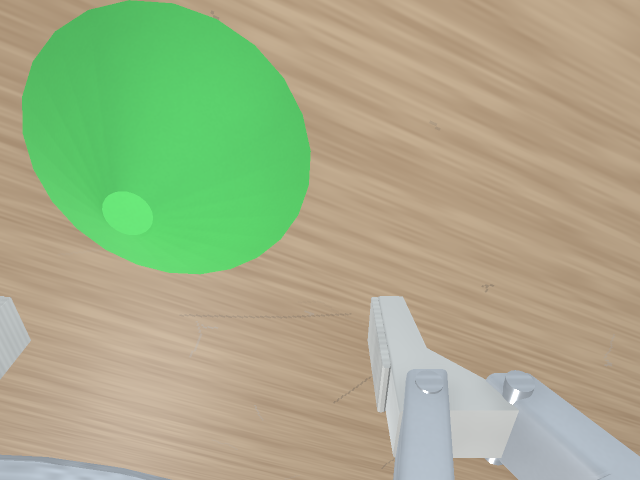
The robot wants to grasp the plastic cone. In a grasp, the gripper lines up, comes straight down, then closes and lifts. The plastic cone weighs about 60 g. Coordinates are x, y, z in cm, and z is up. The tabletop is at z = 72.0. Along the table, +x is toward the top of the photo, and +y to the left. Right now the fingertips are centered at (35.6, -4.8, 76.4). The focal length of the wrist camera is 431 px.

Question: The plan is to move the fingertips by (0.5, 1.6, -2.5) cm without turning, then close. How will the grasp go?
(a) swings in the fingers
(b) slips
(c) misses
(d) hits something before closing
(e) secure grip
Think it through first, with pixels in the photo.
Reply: Open fingertips: (11, 244) and (303, 244)
Their height above the table: 2.0 cm
Way in: clear.
The fingers overlap it by 0.9 cm from their tips.
They meet a corner or a slope.
That's too steep for friction to hold.
Answer: b

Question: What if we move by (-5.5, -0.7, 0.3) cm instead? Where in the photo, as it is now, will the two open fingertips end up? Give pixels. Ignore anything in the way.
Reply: (107, 472) and (381, 472)

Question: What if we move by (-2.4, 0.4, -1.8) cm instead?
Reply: (76, 339) and (345, 339)

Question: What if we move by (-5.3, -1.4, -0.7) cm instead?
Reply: (143, 433) and (400, 432)

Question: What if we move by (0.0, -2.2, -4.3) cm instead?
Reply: (172, 225) and (424, 226)
